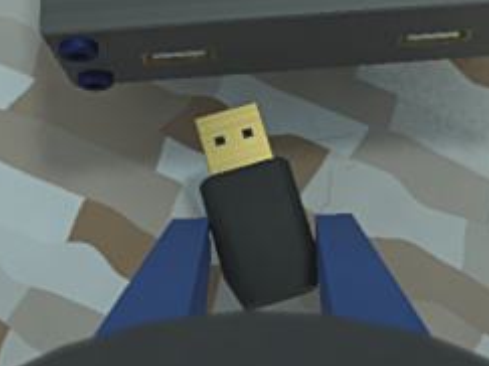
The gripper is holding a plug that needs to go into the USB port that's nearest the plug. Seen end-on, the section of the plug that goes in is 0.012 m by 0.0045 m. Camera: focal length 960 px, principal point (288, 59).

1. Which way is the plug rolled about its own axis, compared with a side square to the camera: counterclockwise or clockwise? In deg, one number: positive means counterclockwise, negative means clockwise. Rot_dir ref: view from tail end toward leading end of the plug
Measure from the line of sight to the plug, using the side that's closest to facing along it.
-3

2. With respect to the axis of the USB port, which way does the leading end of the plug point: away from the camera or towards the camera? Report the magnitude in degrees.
away, 5°

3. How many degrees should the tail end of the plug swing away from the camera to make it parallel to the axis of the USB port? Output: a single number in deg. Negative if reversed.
+5

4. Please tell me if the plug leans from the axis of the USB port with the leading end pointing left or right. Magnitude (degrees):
left, 12°

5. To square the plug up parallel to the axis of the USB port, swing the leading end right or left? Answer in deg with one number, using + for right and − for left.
+12

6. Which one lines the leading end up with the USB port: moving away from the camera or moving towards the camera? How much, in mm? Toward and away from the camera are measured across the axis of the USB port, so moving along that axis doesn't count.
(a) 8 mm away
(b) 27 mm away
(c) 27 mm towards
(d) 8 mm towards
d

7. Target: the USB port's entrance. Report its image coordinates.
(178, 57)

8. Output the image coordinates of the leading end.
(226, 114)

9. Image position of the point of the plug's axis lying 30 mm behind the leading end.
(271, 265)

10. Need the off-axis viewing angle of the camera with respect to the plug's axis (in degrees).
68°

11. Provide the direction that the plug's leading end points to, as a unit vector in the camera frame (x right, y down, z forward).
[-0.29, -0.86, 0.41]

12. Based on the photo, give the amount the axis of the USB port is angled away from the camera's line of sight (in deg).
68°

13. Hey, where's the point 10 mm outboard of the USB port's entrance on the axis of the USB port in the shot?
(180, 108)

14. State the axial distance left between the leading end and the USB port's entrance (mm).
9 mm

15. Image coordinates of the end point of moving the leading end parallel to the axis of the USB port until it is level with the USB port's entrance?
(224, 70)
